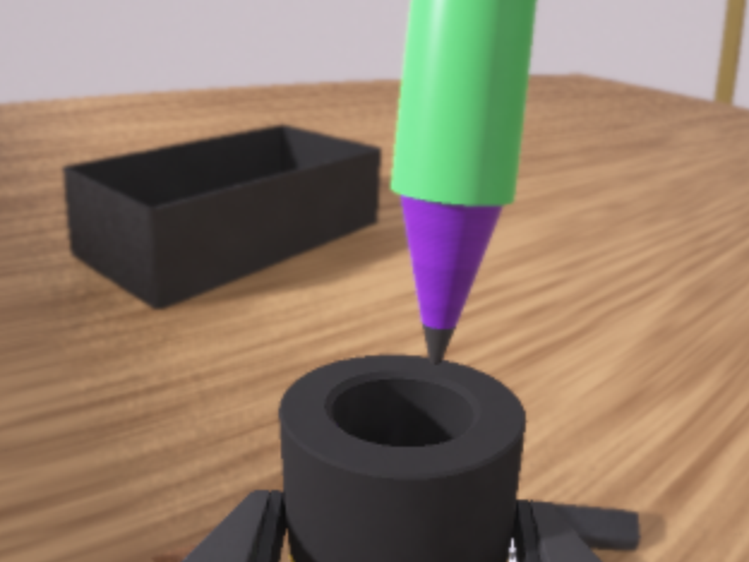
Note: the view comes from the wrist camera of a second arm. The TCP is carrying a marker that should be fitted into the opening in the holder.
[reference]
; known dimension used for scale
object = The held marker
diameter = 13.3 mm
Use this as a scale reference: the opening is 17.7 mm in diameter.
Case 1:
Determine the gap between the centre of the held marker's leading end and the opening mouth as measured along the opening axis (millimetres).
8.3 mm
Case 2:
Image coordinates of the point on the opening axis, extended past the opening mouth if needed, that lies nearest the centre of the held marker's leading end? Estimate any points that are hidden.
[404, 345]
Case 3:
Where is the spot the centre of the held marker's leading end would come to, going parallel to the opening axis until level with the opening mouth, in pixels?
[432, 424]
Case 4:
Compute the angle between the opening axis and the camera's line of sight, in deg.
60°
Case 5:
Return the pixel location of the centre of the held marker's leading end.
[435, 362]
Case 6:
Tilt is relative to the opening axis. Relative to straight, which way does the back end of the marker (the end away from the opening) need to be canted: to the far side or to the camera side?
Camera side
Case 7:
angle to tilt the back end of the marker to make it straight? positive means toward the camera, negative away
+3°
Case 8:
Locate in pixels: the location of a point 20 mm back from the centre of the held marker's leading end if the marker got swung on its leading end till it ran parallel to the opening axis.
[445, 190]
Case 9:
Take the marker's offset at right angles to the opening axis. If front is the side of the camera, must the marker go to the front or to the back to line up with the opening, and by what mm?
To the back, 4.3 mm.
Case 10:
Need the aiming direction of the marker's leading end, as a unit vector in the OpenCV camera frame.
[-0.11, 0.99, 0.07]
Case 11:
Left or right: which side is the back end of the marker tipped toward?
Right
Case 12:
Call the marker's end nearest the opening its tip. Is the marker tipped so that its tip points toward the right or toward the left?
Its tip points toward the left.
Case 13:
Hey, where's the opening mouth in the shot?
[402, 405]
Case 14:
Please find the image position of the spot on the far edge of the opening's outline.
[405, 373]
